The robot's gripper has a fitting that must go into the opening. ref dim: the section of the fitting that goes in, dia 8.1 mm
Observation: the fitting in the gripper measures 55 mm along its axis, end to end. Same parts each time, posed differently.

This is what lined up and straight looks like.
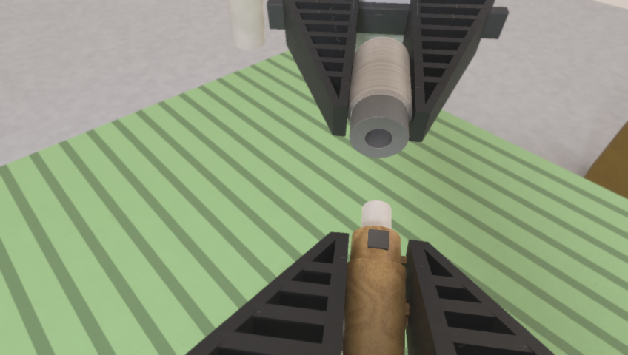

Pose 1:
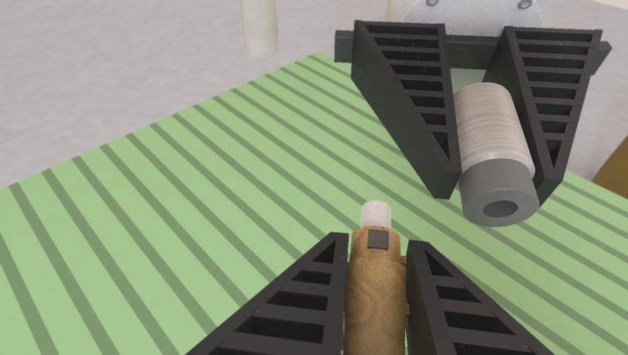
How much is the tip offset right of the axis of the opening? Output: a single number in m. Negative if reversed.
-0.0328
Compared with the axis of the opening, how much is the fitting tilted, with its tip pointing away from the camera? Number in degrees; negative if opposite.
0
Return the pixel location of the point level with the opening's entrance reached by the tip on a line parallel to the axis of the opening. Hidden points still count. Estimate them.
(376, 196)

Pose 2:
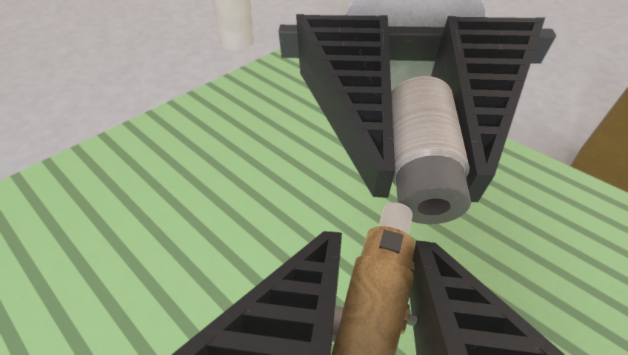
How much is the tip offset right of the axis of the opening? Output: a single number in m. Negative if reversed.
-0.0096
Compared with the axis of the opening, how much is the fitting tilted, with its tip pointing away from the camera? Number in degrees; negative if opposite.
5
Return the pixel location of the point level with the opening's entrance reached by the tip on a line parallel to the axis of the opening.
(397, 207)

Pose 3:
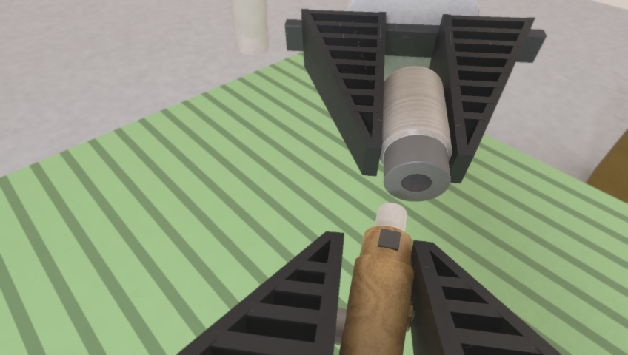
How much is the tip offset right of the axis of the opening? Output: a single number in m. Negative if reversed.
-0.0070
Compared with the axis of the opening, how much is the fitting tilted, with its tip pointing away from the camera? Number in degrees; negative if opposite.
4
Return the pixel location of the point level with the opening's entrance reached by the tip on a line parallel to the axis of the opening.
(392, 181)

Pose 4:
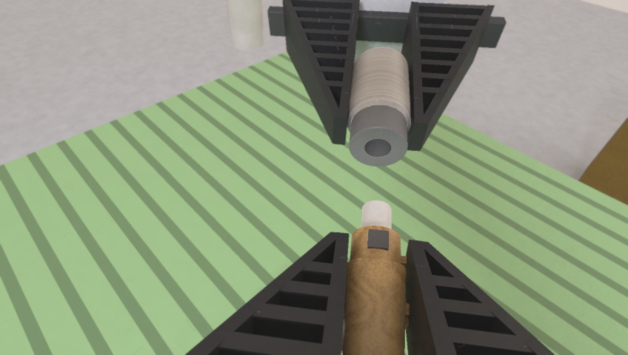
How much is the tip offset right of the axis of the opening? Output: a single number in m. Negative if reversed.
0.0002
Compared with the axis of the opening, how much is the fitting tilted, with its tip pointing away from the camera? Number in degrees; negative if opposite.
0
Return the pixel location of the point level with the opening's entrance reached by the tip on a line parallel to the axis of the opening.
(378, 141)

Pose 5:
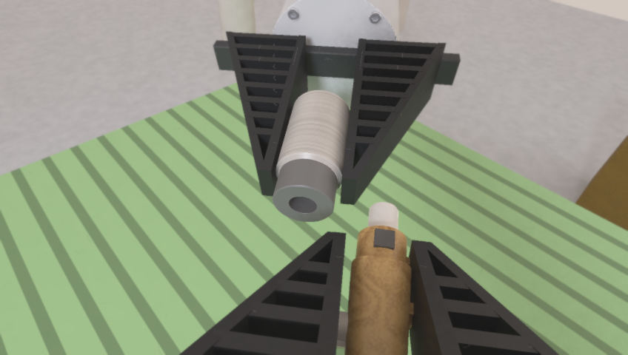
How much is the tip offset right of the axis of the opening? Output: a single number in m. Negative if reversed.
0.0239
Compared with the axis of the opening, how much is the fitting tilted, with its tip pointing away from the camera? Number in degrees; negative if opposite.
2
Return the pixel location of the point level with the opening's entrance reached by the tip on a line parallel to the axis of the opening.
(383, 201)

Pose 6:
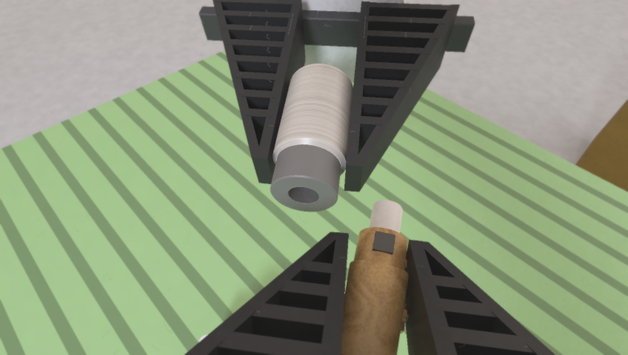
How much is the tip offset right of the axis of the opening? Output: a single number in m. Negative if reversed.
0.0237
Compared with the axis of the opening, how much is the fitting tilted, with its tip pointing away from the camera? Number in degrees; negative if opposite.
-1
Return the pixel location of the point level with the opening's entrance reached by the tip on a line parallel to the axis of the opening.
(387, 205)

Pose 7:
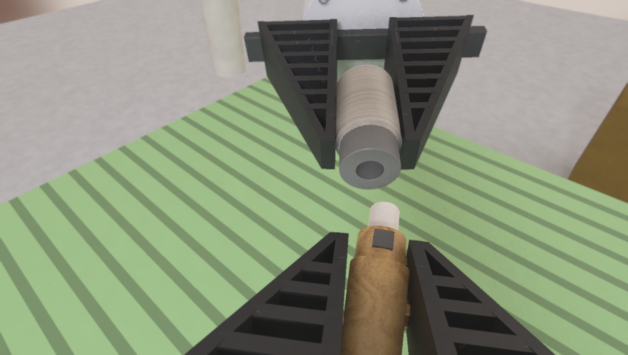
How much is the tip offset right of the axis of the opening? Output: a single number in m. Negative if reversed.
0.0035
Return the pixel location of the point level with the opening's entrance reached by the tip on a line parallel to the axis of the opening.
(380, 167)
